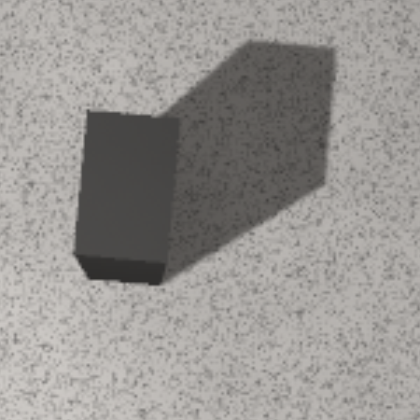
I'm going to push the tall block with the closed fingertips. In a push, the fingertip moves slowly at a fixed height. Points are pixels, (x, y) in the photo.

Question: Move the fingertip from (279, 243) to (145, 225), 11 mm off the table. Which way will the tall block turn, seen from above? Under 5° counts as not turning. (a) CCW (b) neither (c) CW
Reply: b

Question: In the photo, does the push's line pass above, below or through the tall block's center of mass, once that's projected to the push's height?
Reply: Through it

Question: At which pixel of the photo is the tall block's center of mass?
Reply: (128, 209)
